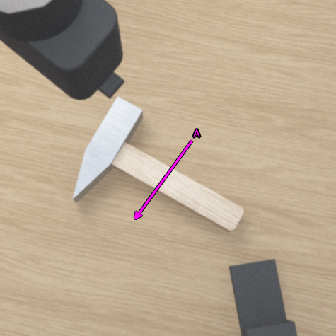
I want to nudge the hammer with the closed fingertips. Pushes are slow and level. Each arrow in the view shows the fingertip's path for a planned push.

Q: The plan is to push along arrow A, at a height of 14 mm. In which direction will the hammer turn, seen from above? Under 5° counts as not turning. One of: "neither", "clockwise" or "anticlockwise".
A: clockwise
